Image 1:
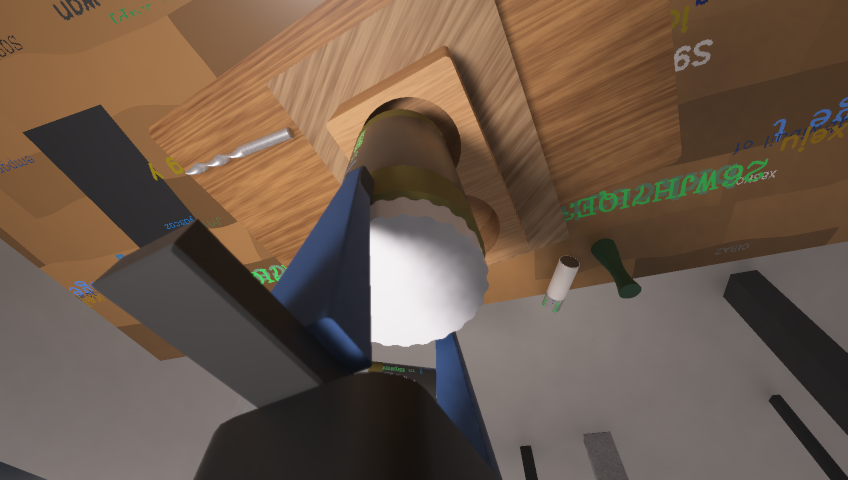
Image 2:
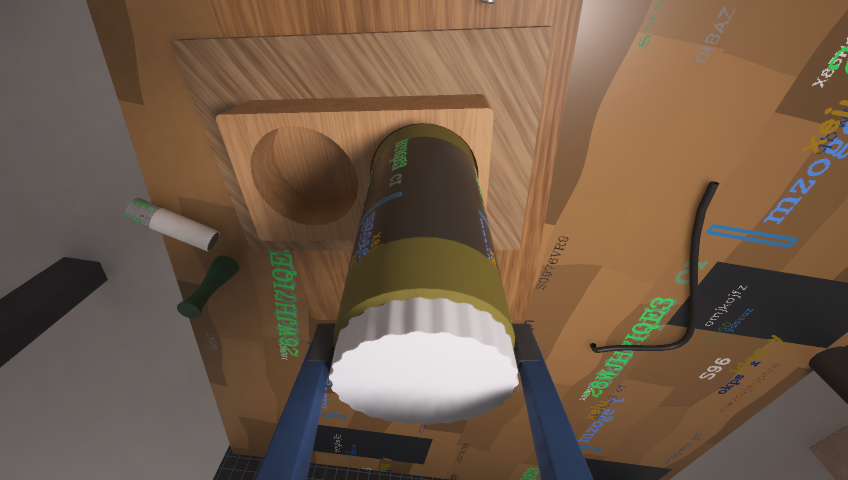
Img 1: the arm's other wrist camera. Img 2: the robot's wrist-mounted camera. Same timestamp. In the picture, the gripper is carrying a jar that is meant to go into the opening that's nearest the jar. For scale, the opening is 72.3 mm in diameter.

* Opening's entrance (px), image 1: [410, 149]
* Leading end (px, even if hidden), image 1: [401, 156]
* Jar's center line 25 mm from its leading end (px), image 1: [401, 169]
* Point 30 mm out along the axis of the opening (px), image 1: [408, 168]
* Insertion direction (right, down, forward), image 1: [0.02, -0.61, 0.79]
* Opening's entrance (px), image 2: [423, 178]
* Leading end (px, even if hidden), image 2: [424, 172]
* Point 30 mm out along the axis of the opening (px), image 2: [421, 199]
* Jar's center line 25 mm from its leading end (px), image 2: [424, 193]
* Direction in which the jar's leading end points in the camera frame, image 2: [0.00, -0.65, 0.76]
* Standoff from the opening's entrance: 5.3 mm
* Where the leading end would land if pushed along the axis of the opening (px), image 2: [424, 168]
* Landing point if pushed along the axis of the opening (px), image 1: [401, 153]
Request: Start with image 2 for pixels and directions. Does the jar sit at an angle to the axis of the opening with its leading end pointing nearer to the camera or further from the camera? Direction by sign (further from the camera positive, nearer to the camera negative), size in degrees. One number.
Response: -6
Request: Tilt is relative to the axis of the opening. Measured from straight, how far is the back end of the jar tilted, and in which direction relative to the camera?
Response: 6°, away from the camera
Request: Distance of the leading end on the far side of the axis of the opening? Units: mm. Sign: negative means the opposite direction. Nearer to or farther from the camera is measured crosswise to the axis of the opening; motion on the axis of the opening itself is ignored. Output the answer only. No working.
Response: -6.7
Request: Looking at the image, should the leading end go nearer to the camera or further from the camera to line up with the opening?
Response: Further
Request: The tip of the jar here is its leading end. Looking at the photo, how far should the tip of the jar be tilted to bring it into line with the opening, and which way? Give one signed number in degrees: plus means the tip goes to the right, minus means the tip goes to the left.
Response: 3°
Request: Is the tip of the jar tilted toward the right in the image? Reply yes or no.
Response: no
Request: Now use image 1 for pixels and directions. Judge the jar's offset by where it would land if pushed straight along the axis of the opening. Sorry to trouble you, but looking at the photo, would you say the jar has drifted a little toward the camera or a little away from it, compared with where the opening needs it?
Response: away
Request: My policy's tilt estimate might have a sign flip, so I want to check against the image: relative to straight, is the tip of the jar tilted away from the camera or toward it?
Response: The tip is tilted away from the camera.
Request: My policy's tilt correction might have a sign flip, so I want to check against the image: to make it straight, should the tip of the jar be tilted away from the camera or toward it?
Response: The tip should be tilted toward the camera.
